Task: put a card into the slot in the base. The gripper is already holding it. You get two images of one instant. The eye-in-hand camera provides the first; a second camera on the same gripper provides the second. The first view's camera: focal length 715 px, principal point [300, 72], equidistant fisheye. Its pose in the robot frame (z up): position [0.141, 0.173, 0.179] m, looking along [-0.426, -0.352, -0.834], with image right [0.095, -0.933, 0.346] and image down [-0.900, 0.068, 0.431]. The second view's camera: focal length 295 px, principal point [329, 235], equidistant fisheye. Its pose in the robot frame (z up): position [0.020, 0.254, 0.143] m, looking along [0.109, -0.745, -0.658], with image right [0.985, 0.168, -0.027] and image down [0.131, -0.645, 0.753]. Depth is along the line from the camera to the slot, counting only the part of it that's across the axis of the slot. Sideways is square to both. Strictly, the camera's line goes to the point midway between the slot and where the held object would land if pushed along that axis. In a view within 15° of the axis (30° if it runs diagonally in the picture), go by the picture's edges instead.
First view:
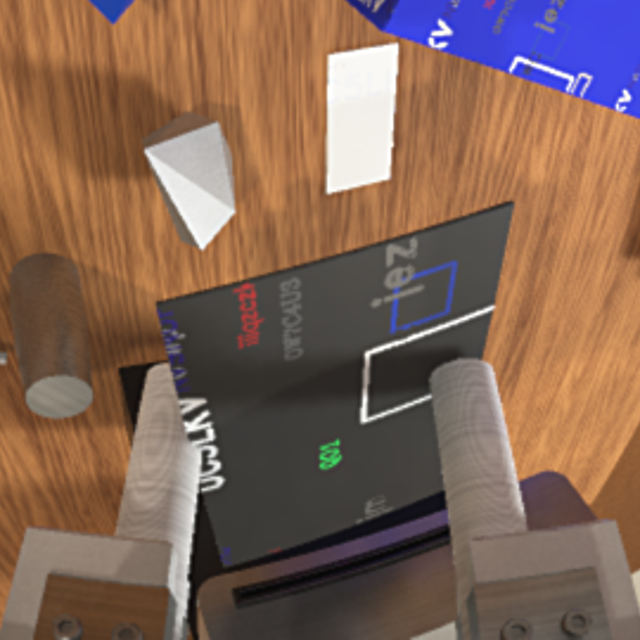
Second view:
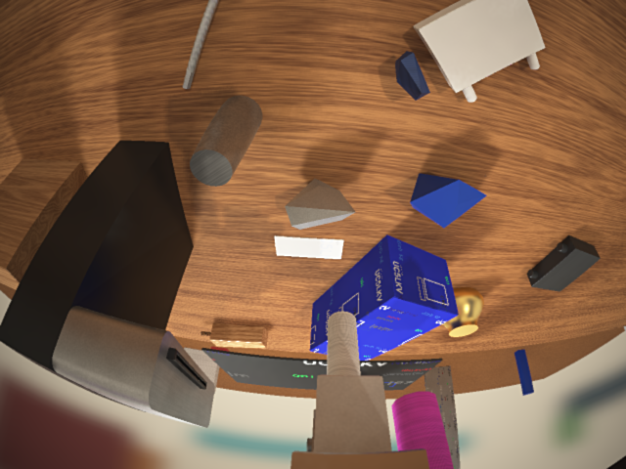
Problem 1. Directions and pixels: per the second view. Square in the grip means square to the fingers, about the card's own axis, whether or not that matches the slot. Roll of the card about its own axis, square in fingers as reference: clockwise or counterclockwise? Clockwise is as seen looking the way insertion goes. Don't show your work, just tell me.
Counterclockwise

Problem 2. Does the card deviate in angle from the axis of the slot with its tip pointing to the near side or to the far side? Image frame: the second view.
Far side

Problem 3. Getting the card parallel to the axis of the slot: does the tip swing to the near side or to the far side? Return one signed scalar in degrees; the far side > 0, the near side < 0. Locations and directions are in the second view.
-7

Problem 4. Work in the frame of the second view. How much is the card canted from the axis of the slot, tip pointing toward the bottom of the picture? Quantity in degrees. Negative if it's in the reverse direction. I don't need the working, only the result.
1
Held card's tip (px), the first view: [340, 528]
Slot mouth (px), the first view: [353, 563]
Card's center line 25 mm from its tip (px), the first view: [343, 476]
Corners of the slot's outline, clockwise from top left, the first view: [244, 590], [449, 527], [452, 532], [246, 596]
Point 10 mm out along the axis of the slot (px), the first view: [360, 545]
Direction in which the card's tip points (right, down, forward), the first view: [0.02, 0.88, 0.47]
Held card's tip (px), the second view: [222, 368]
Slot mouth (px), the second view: [194, 373]
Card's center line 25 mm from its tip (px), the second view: [278, 374]
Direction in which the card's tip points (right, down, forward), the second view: [-1.00, -0.05, -0.01]
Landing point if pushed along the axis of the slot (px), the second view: [194, 362]
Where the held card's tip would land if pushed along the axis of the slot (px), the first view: [333, 553]
